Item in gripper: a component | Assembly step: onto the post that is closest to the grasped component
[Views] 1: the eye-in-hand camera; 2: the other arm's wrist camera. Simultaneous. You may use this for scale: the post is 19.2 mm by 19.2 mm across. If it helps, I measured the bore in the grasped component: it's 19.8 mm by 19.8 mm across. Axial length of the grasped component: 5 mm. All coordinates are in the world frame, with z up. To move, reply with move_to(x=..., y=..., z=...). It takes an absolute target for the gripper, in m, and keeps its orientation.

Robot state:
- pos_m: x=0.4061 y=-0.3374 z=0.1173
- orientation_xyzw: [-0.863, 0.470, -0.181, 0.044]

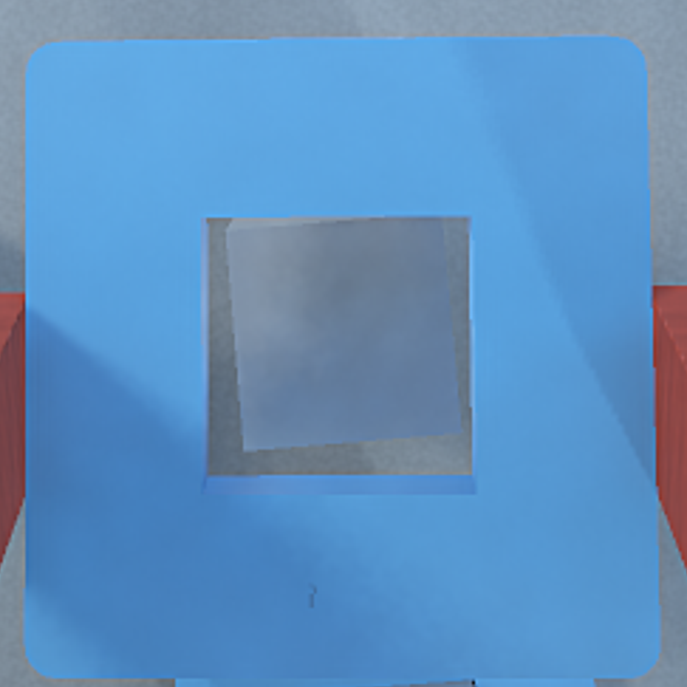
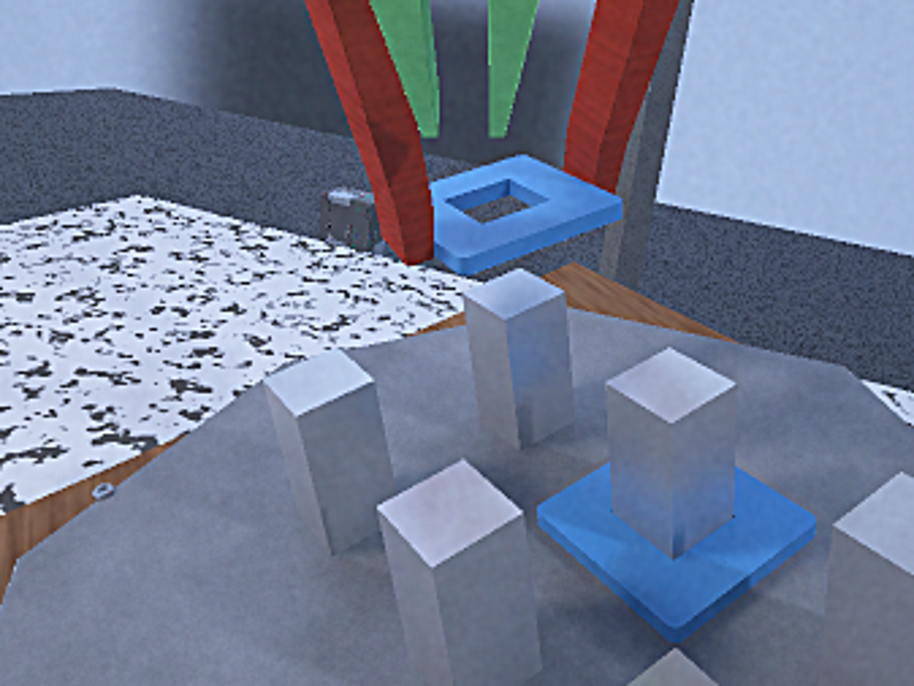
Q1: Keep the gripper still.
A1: move_to(x=0.4061, y=-0.3374, z=0.1173)
